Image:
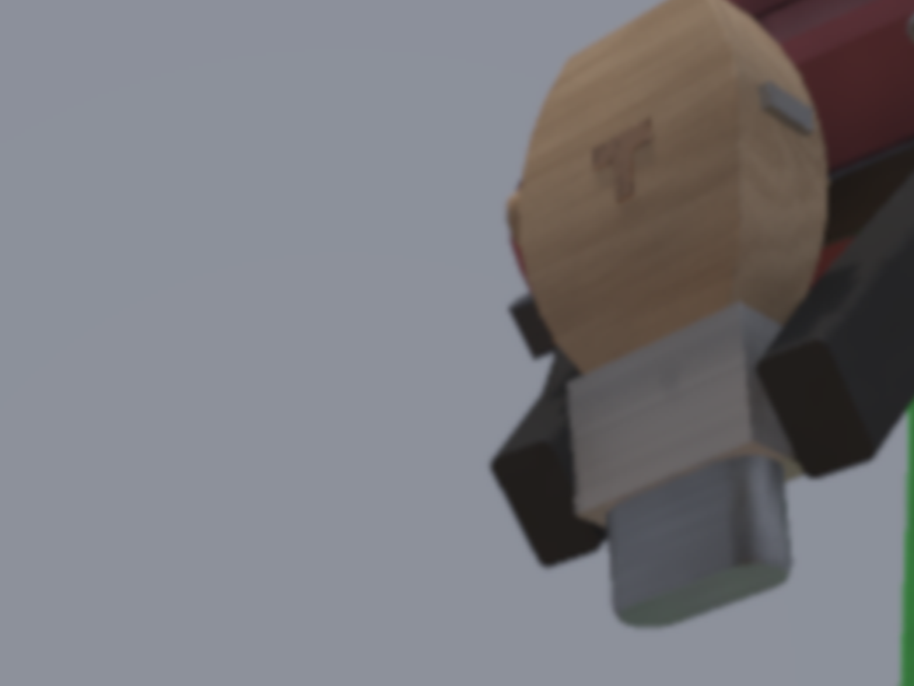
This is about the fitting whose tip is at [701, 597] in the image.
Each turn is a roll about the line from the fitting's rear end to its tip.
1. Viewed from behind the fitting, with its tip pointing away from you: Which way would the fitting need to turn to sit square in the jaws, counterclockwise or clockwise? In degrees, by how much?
Counterclockwise, 9°

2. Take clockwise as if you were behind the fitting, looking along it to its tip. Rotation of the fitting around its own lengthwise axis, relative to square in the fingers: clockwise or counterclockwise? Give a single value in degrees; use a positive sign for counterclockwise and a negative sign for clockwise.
-9

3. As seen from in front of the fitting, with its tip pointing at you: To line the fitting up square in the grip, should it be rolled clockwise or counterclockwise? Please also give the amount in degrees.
Clockwise, 9°
